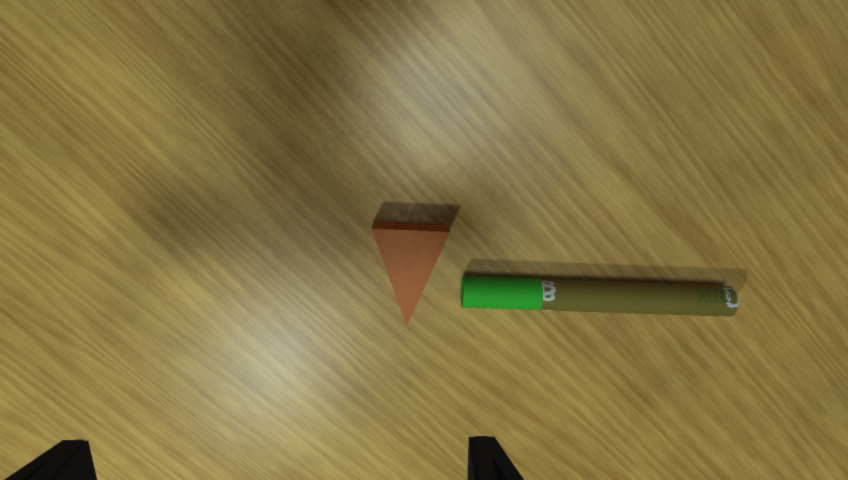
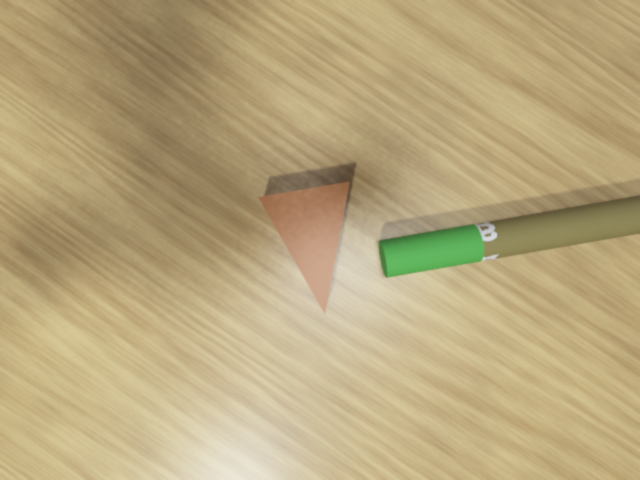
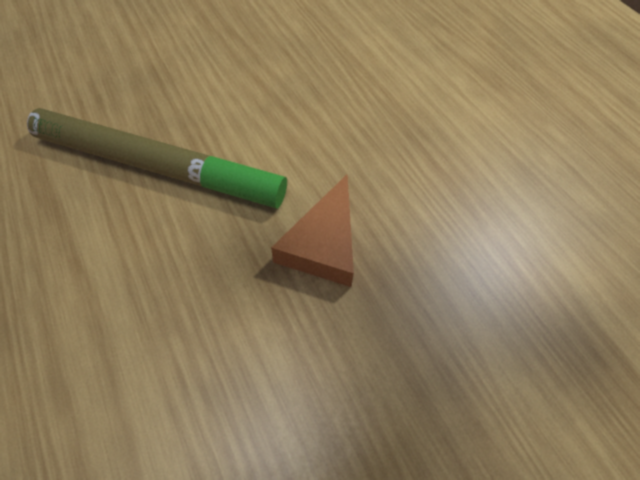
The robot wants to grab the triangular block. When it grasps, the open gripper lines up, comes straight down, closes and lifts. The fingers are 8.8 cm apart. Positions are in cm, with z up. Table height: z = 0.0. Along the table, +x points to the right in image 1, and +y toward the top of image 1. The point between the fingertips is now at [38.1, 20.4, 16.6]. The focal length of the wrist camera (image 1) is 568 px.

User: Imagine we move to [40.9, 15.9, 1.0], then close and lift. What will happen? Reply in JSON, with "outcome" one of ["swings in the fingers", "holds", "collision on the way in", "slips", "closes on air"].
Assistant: {"outcome": "holds"}

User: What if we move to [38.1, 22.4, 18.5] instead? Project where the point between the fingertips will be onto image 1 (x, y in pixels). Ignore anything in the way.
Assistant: [252, 446]
